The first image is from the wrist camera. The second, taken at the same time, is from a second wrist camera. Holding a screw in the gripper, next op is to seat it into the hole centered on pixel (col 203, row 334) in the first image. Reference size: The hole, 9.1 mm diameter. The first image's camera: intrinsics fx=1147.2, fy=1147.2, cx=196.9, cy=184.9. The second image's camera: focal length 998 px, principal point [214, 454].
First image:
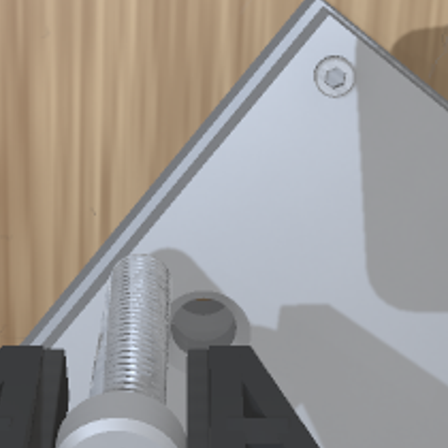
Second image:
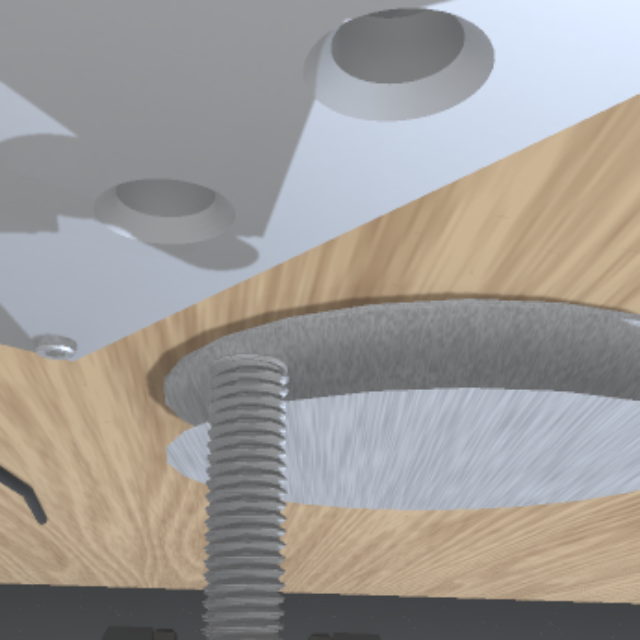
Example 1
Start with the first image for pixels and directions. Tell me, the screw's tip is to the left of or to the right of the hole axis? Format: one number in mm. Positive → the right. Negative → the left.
-8.6
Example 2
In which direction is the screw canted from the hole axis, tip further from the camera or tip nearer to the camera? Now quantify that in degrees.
nearer, 2.3°
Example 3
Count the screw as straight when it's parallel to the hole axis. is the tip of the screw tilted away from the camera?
no
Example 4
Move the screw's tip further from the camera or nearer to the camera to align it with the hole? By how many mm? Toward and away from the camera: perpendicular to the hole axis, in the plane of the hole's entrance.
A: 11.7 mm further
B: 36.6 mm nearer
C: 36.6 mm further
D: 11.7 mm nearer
A
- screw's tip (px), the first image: [140, 281]
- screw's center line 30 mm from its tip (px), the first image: [126, 406]
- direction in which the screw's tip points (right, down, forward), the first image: [0.00, -0.34, 0.94]
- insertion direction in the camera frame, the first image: [0.00, -0.31, 0.95]
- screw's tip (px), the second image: [249, 365]
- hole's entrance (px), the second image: [164, 213]
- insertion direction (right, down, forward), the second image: [0.03, -0.97, 0.22]
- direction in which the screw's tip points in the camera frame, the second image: [0.03, -0.96, 0.26]
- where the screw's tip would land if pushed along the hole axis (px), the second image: [251, 269]
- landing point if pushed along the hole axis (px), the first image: [144, 251]
